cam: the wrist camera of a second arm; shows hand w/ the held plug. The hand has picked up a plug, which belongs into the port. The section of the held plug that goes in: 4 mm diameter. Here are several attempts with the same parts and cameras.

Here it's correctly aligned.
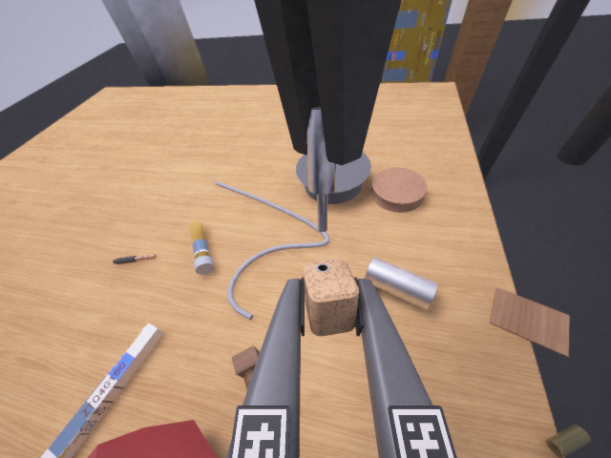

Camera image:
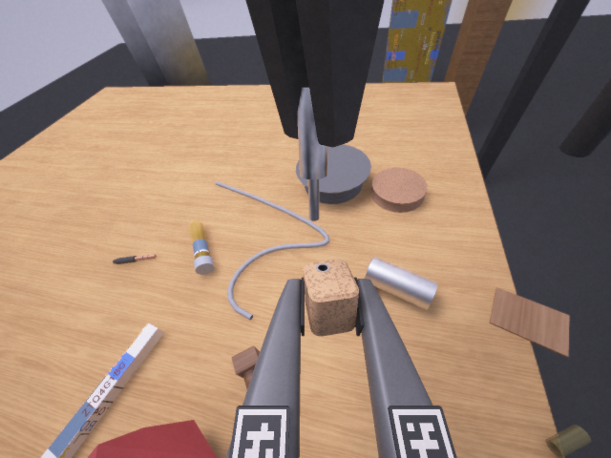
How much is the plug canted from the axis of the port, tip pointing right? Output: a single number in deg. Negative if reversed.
-1
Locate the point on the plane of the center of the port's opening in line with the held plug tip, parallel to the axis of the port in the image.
(315, 269)
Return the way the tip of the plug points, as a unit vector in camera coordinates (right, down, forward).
[0.03, 0.85, 0.53]
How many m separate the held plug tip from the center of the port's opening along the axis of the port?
0.0254 m

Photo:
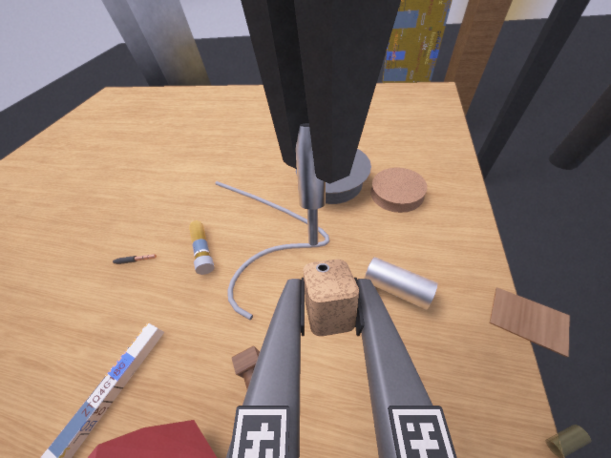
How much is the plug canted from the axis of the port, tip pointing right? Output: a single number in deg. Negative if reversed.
0
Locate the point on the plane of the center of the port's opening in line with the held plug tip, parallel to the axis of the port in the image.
(314, 273)
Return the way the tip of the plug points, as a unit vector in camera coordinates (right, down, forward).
[0.04, 0.84, 0.54]
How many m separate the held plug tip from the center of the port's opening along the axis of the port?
0.0156 m

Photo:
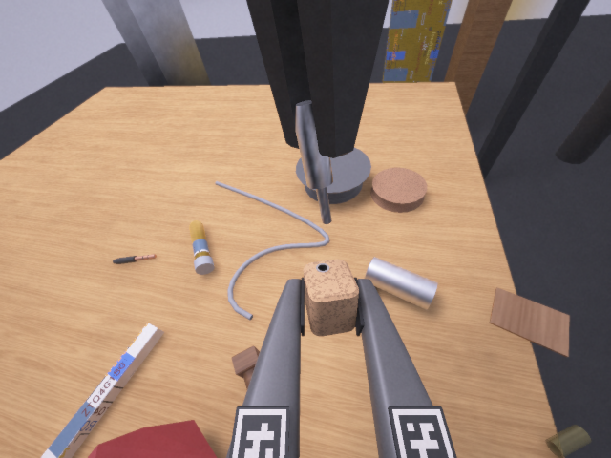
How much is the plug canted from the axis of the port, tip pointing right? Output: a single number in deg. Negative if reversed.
8
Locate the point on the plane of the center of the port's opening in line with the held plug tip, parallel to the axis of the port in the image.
(327, 264)
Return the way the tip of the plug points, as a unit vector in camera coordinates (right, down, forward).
[0.19, 0.79, 0.59]
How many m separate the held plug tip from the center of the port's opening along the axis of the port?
0.0220 m

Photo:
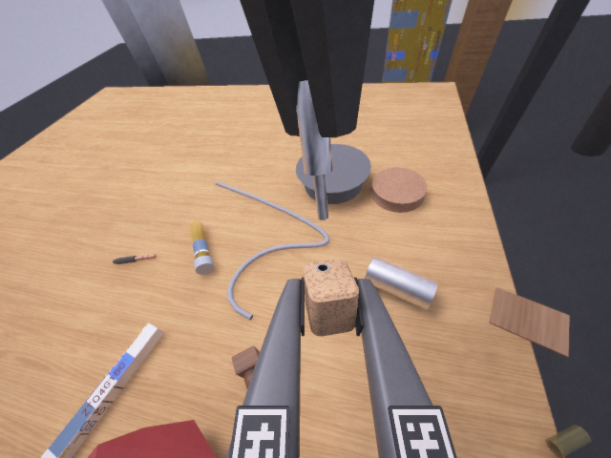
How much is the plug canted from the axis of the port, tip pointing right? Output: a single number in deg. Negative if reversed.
5
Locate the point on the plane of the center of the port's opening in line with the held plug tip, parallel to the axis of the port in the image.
(323, 274)
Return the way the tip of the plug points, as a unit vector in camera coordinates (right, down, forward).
[0.12, 0.88, 0.47]
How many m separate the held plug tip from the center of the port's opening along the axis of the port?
0.0274 m
